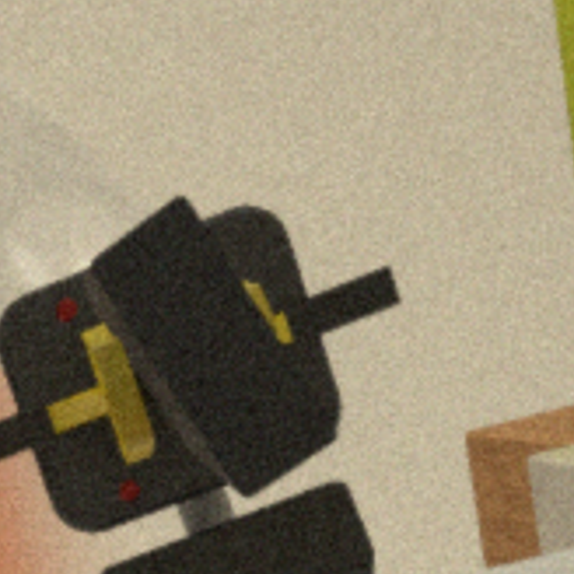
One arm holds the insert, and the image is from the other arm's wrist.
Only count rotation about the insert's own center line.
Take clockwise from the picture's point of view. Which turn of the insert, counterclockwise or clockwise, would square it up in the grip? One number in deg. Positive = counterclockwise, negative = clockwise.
-14

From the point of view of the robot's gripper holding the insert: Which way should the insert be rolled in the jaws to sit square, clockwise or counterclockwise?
counterclockwise

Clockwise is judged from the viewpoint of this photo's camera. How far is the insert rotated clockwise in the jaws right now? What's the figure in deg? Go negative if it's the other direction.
-14

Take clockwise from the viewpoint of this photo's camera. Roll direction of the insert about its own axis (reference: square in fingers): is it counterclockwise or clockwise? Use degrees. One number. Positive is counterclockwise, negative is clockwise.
14
